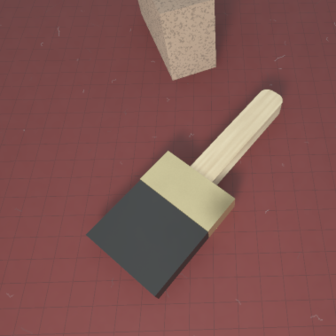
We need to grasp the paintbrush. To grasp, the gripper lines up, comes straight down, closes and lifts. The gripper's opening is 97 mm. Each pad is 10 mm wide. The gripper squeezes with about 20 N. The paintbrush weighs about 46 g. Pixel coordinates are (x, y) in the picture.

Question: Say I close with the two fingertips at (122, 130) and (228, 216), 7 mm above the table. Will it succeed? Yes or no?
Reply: Yes
